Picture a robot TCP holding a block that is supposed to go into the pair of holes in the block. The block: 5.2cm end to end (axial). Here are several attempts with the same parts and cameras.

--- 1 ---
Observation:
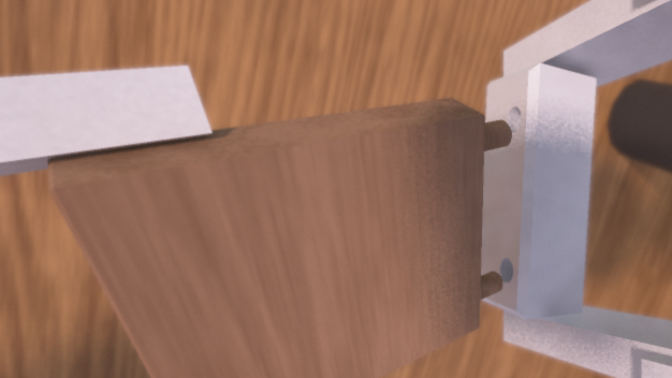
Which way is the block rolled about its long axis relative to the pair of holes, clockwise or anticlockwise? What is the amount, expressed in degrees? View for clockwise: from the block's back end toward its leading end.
24 degrees clockwise
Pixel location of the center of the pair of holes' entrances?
(510, 196)
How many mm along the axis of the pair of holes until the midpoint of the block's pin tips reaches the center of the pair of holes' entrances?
6.7 mm

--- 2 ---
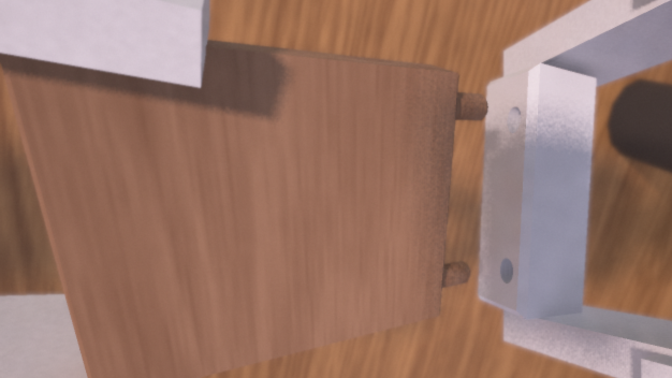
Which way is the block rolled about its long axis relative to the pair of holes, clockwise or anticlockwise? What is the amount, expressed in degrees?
18 degrees clockwise
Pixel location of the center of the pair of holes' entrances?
(510, 196)
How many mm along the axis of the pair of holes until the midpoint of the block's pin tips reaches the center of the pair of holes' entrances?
11.5 mm

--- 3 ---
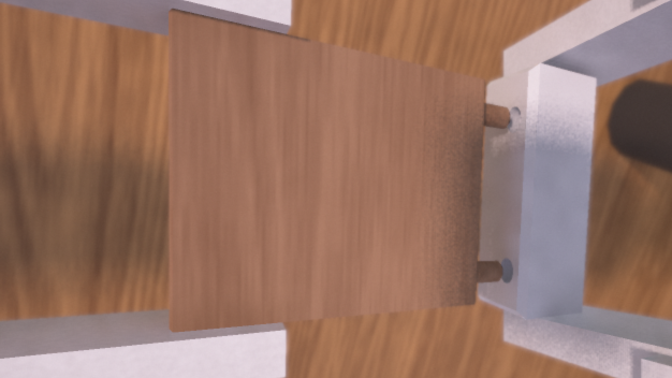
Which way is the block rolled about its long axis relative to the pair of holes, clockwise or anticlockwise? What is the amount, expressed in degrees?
0 degrees
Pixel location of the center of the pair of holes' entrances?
(510, 196)
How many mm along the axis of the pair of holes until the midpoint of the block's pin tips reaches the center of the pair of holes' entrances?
1.7 mm

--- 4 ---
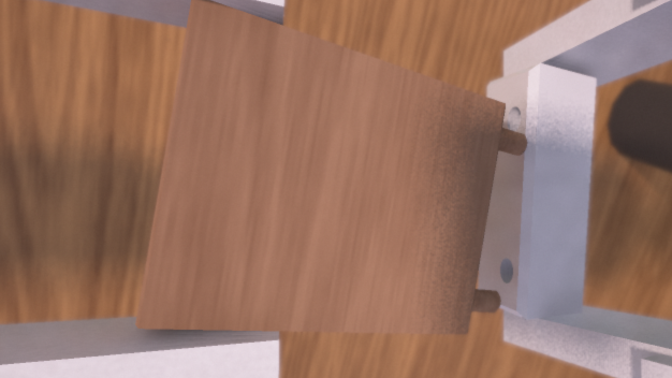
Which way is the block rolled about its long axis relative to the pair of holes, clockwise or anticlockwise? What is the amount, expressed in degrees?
0 degrees
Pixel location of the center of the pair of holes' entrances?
(510, 196)
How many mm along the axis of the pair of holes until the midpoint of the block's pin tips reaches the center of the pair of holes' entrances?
2.4 mm
